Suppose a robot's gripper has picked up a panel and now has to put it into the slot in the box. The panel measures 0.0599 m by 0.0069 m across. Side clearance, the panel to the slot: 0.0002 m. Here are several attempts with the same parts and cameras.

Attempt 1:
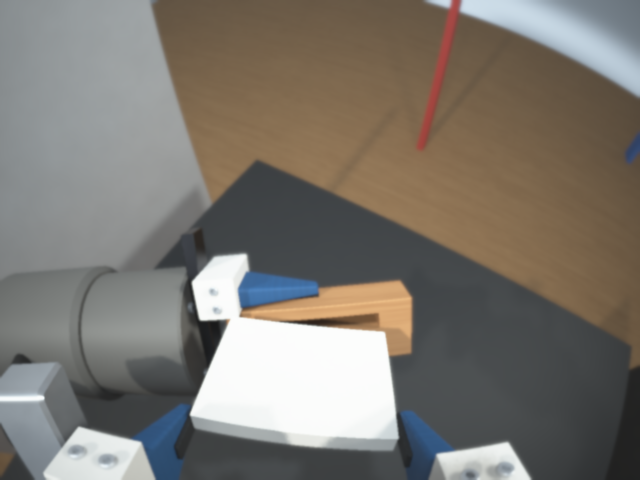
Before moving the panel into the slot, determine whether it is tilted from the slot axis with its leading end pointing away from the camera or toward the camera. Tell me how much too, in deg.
toward, 12°
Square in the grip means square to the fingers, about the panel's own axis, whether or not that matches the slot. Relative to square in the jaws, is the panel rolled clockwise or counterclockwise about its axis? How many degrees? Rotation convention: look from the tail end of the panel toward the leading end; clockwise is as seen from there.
clockwise, 3°
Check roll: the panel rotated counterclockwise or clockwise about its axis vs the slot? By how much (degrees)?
clockwise, 10°
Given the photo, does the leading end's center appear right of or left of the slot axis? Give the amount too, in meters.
left, 0.0006 m
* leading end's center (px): (307, 332)

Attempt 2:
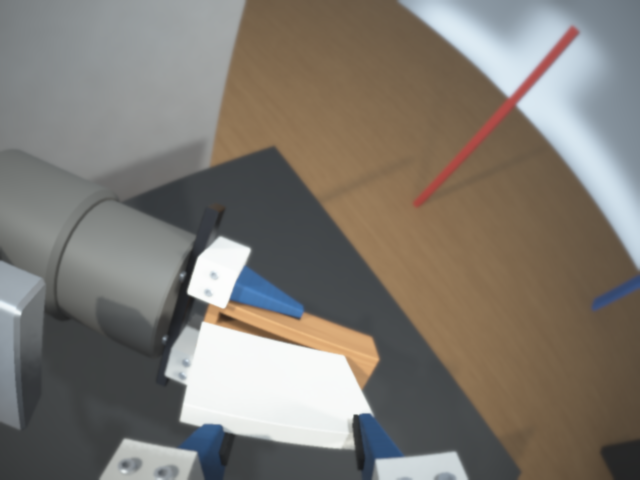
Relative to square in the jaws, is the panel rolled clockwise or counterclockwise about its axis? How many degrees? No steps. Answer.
clockwise, 19°
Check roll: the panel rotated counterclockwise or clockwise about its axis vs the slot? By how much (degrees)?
counterclockwise, 3°
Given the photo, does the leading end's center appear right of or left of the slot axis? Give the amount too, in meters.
left, 0.0026 m
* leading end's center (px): (273, 347)
